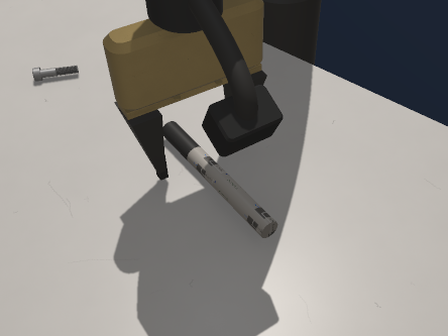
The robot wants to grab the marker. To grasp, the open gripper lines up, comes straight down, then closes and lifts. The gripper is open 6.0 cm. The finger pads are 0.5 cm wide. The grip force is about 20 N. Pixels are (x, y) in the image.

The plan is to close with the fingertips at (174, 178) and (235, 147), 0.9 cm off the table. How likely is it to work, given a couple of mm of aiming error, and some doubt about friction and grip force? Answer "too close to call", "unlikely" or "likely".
too close to call
